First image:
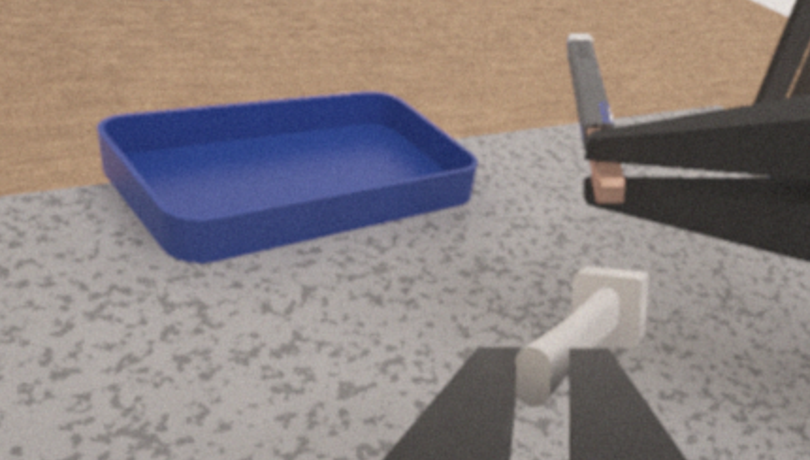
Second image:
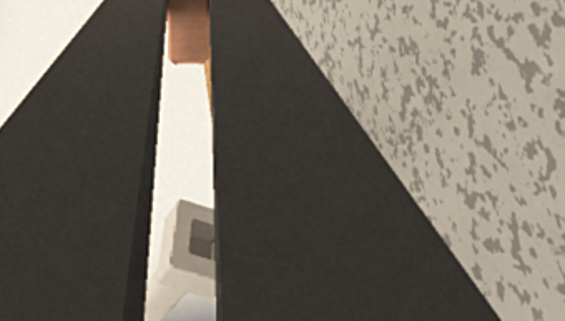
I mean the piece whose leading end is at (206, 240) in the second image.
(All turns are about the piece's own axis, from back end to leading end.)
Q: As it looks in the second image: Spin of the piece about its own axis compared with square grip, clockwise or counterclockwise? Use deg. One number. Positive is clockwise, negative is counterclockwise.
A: -1.6
